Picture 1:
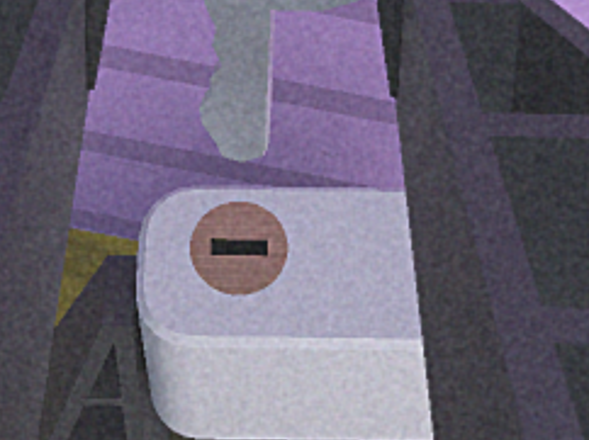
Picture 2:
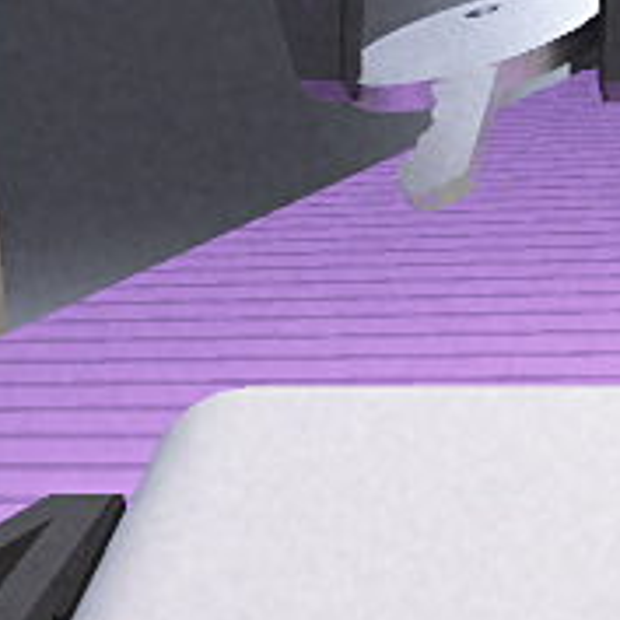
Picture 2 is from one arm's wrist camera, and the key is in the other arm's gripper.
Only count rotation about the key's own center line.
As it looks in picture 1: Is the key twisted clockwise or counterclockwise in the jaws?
Clockwise

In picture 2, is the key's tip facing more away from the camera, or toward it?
Toward

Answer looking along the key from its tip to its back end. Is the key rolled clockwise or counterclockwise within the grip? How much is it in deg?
Counterclockwise, 15 degrees

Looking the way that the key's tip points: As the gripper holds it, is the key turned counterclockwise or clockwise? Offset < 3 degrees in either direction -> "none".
Clockwise
